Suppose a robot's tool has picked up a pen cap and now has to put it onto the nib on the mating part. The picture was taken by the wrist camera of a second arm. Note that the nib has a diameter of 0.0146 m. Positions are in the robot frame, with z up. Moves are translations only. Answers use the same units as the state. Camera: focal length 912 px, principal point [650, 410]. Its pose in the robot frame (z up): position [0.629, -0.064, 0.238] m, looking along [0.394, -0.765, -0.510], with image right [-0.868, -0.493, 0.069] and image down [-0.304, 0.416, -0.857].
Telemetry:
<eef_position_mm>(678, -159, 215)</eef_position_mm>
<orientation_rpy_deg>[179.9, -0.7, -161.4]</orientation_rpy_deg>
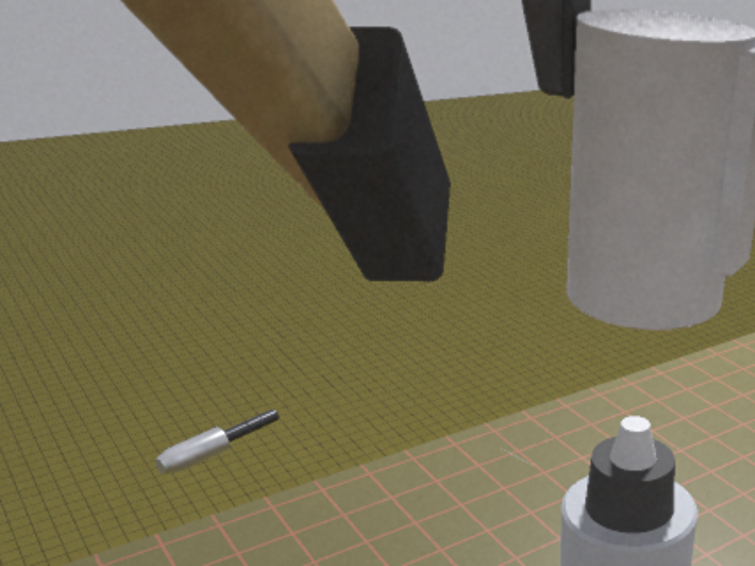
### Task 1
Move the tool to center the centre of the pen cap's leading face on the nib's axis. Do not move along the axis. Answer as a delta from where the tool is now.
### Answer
(6, -12, 0)

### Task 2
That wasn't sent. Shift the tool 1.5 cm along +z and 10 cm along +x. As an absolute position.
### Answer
(778, -159, 230)

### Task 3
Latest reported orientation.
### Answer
[179.9, -0.7, -161.4]
